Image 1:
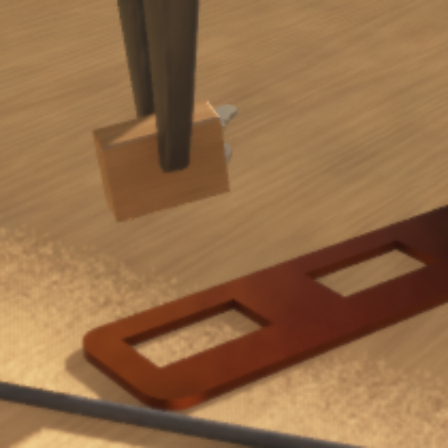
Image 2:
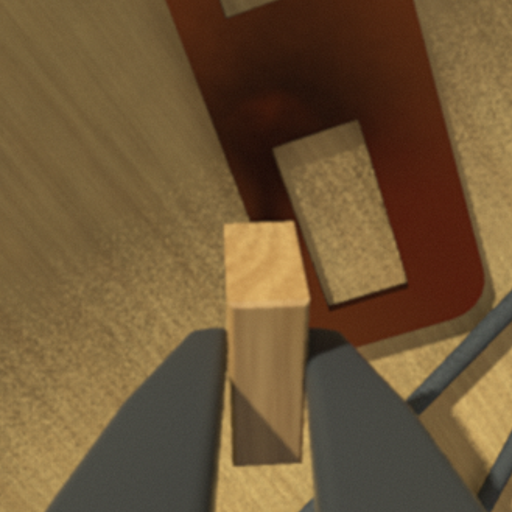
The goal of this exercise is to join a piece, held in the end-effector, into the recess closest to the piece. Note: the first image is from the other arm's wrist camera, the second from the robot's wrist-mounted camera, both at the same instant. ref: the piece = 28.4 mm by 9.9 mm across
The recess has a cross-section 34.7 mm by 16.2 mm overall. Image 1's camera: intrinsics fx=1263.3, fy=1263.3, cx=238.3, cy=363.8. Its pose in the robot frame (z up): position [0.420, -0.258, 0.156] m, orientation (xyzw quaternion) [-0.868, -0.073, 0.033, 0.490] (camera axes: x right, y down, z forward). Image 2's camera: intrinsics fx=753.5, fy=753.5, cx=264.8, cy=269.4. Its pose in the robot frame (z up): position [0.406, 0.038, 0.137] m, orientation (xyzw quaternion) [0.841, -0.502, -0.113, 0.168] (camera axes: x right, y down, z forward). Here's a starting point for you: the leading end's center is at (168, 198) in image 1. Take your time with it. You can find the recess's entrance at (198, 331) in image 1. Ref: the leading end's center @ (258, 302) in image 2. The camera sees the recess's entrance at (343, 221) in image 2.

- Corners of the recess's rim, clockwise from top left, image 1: (120, 339), (233, 298), (274, 323), (159, 367)
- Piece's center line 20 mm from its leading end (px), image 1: (156, 124)
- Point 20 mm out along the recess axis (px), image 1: (198, 257)
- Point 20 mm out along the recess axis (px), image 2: (351, 262)
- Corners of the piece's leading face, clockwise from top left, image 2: (228, 225), (288, 223), (285, 369), (231, 371)
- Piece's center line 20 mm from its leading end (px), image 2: (268, 389)
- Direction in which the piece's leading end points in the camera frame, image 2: [-0.07, -0.54, 0.84]
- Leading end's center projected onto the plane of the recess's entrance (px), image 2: (263, 234)
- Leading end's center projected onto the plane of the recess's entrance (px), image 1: (170, 305)
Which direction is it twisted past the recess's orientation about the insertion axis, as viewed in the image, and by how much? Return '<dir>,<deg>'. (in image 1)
clockwise,19
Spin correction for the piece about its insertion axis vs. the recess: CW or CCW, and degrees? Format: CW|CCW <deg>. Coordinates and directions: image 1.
CCW 19
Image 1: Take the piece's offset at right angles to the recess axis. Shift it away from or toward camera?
Toward
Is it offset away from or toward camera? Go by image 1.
Away
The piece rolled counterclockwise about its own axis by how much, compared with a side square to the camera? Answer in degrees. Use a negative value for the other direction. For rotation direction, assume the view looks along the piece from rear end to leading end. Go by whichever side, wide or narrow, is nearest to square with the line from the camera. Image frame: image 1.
12
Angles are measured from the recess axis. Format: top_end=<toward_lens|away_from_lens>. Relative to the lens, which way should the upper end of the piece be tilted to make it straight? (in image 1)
top_end=away_from_lens
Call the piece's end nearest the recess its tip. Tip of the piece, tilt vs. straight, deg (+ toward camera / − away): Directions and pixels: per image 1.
-8°
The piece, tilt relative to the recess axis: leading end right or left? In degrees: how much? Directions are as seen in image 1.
Right, 7 deg
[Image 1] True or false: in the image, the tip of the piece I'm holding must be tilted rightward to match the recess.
False
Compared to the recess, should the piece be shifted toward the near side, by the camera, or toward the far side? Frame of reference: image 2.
Toward the near side, 1.6 mm.
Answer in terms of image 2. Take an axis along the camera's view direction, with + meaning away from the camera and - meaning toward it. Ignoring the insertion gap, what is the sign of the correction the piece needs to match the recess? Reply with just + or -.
-
